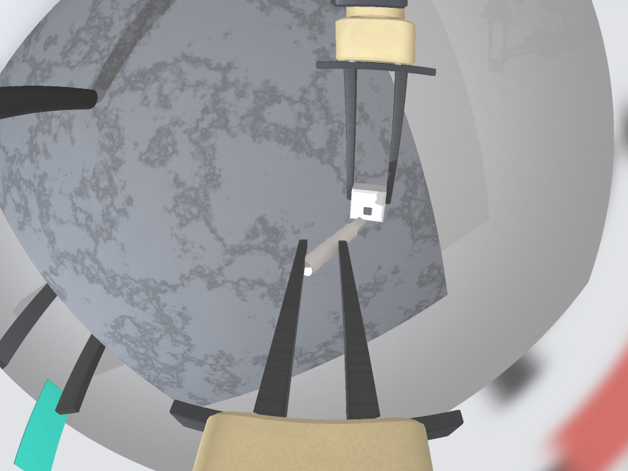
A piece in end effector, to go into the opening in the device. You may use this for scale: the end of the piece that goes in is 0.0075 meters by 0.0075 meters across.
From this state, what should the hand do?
Tilt the piece's tail end 21° right and 3° closer to the camera, pivoting on its tip. Twist it 25° counterclockwise, as seen from its tail end. Shift the piece 4 mm right and 1 mm farther from the camera. Then guide it straight in.
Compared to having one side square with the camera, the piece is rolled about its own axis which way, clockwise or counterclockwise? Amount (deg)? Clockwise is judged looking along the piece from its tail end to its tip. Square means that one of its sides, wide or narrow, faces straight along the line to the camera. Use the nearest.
Unclear from this view: somewhere between 3° counterclockwise and 35° counterclockwise. I'd look again from closer, or from another side.
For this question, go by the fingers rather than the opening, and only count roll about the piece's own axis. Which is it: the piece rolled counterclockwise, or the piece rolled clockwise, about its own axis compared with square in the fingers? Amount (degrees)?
Can't tell exactly from this view: somewhere between 41° clockwise and 9° clockwise. I'd look again from closer, or from another side.
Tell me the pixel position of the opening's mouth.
[367, 211]
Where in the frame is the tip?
[360, 222]
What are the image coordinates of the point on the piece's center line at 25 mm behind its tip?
[346, 234]
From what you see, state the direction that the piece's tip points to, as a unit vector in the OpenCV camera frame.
[0.58, -0.38, 0.71]
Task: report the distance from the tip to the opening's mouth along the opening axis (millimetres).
28
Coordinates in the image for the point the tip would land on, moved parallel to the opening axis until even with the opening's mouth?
[363, 209]
